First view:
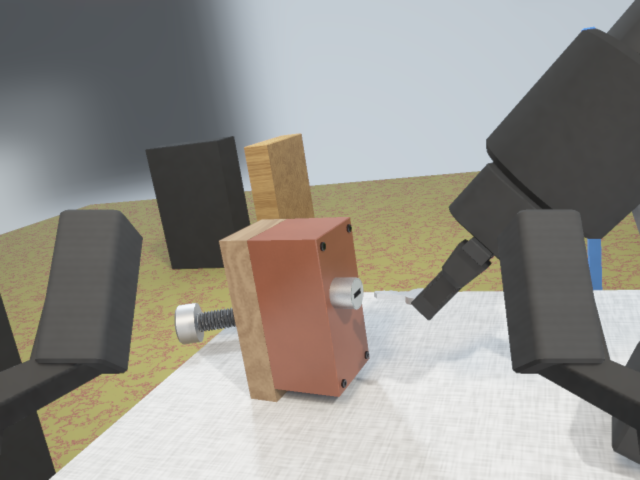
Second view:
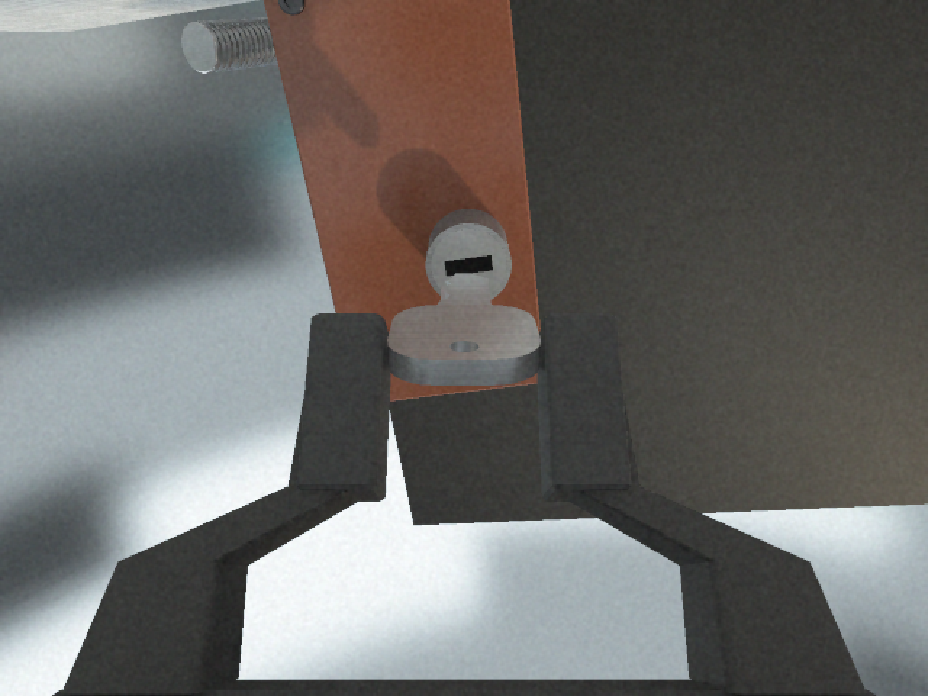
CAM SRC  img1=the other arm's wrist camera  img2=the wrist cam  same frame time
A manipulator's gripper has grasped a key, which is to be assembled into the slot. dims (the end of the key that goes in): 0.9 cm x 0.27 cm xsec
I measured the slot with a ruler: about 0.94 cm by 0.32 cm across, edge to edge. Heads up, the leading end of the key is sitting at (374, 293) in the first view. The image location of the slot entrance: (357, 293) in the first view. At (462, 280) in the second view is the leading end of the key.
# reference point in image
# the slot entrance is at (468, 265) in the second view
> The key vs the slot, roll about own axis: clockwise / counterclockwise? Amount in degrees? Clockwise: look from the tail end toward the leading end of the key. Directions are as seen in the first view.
clockwise, 8°

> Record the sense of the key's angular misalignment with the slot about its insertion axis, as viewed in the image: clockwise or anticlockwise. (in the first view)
clockwise

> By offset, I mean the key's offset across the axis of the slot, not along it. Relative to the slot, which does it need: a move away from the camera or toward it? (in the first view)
toward

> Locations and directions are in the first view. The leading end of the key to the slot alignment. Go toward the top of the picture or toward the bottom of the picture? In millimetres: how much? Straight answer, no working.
down, 0.1 mm

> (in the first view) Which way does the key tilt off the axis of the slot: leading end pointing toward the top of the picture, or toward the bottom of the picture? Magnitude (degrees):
up, 1°

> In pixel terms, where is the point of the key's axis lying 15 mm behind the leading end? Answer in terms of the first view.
(401, 295)

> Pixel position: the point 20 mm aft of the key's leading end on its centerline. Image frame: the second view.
(463, 318)

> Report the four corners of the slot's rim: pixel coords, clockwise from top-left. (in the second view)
(444, 261), (491, 254), (493, 270), (446, 276)

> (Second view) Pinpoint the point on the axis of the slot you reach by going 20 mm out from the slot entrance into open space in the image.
(469, 300)

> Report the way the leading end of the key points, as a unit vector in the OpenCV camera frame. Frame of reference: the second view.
[-0.01, -0.39, 0.92]

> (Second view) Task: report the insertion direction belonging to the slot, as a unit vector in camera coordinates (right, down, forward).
[0.00, -0.42, 0.91]

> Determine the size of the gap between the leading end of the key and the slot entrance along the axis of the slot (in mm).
9.8 mm

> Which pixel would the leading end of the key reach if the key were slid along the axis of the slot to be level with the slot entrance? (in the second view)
(462, 264)

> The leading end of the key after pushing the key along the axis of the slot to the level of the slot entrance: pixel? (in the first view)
(358, 293)
